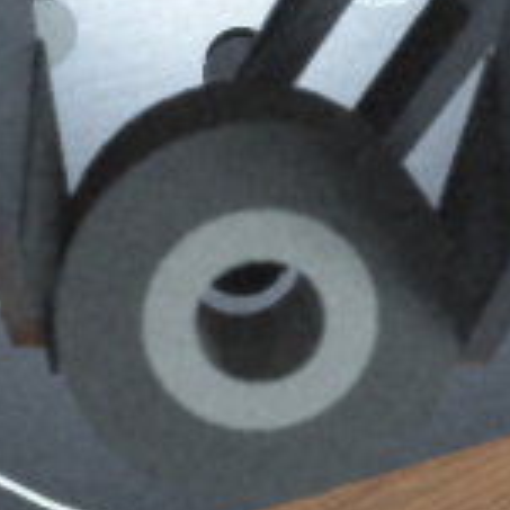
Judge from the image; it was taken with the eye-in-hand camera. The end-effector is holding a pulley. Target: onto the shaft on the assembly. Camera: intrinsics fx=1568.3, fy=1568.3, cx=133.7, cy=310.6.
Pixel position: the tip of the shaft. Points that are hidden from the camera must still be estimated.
(241, 253)

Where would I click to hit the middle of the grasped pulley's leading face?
(241, 257)

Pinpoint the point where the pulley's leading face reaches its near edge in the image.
(241, 77)

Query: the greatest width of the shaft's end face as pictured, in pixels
93 px

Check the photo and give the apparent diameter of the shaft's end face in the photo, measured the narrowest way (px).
88 px

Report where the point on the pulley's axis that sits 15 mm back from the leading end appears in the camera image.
(257, 311)

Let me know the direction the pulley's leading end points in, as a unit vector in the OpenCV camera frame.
[-0.02, -0.35, 0.94]

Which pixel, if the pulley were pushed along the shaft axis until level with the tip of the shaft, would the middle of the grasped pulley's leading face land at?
(241, 251)

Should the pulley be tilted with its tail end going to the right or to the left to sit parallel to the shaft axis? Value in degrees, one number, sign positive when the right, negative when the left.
-5

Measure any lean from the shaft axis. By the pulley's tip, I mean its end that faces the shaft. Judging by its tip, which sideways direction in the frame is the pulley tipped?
Left

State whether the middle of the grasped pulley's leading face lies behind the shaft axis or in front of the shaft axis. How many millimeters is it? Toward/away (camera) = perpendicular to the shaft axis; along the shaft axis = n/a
In front, 0.2 mm
